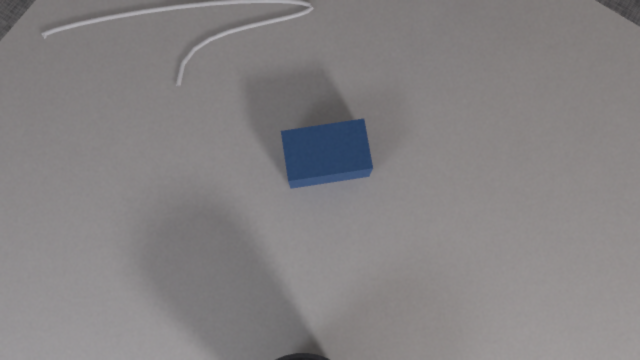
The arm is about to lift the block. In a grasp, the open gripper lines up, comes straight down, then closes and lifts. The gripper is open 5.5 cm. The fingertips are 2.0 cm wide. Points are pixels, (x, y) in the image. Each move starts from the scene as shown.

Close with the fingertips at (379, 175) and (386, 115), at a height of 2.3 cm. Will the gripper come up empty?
Yes.

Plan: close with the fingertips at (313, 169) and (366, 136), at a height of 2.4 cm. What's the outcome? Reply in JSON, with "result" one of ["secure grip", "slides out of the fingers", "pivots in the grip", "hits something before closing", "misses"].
{"result": "hits something before closing"}

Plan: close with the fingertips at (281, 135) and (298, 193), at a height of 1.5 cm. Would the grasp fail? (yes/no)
no

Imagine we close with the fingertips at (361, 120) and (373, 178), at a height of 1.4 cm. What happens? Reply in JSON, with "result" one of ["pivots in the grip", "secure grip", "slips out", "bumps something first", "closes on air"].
{"result": "secure grip"}

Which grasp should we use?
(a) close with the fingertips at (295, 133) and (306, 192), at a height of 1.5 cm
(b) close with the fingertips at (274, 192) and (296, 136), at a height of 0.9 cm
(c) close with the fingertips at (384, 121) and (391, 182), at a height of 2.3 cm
(a)

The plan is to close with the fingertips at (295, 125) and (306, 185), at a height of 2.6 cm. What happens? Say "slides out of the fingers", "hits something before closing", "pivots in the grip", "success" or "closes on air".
success

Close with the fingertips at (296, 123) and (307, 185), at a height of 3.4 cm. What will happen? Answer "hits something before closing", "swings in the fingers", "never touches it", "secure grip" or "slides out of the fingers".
secure grip

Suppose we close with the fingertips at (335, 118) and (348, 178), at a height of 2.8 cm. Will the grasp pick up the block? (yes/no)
yes
